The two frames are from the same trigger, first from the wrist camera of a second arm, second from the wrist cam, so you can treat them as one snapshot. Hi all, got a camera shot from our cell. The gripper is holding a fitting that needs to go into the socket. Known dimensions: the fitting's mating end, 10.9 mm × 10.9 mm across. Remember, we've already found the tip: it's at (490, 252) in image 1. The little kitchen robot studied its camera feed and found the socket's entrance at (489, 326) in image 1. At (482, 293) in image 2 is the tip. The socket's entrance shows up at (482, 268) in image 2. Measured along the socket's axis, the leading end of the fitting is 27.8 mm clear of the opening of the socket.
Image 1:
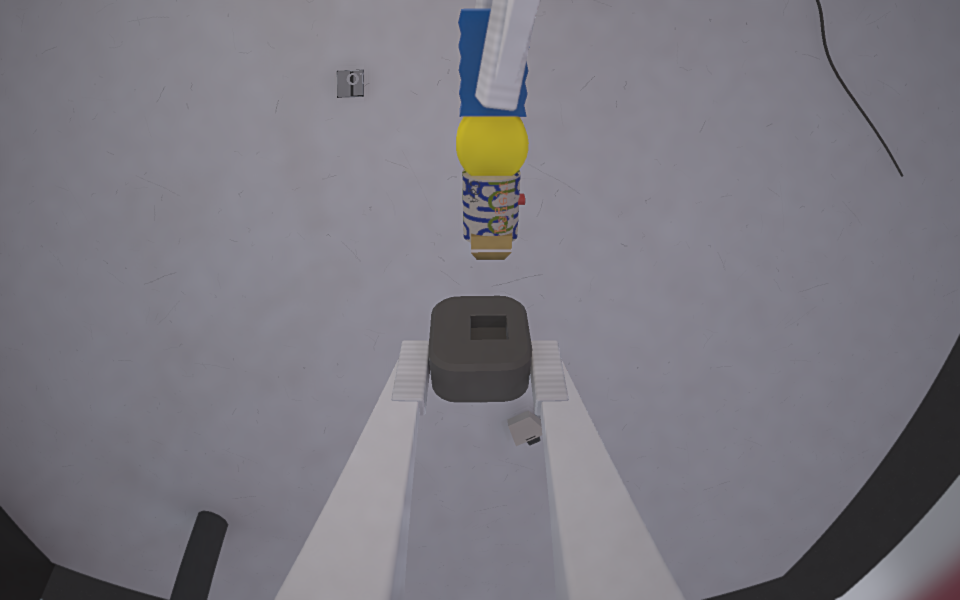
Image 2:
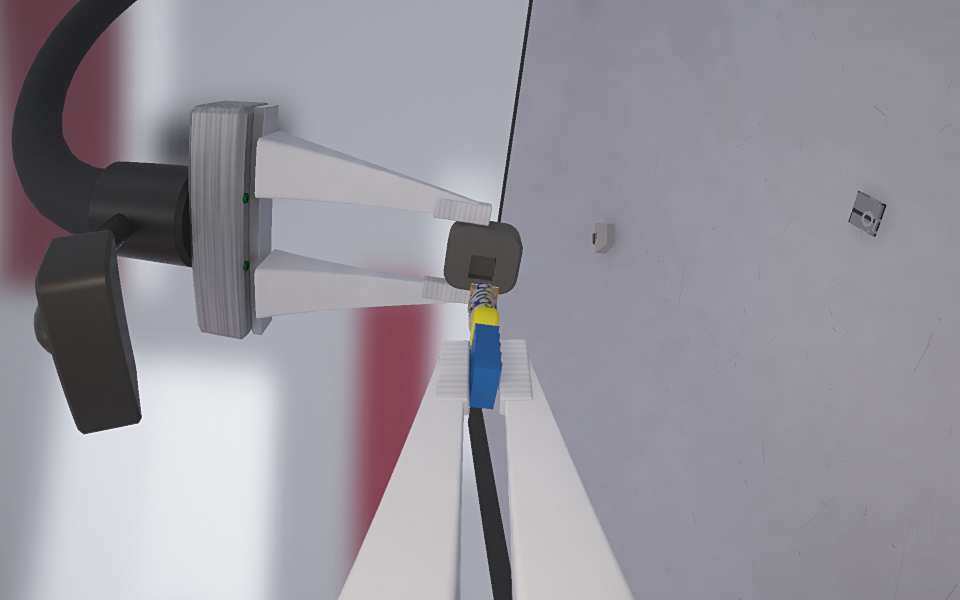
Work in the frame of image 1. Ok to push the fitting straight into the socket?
Yes. It's lined up and straight, so slide it straight in.
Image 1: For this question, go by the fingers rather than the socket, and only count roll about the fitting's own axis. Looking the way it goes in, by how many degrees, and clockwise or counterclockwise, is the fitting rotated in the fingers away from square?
It's rotated 10° clockwise away from square.
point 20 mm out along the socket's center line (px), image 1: (489, 275)
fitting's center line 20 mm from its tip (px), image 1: (491, 188)
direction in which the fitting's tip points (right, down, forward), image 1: [0.00, 0.79, 0.62]
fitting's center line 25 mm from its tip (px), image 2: (483, 322)
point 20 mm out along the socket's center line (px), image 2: (482, 285)
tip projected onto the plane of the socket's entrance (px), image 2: (482, 268)
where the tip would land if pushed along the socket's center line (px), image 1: (489, 326)
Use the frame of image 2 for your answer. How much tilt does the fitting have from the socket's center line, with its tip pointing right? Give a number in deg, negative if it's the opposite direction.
0
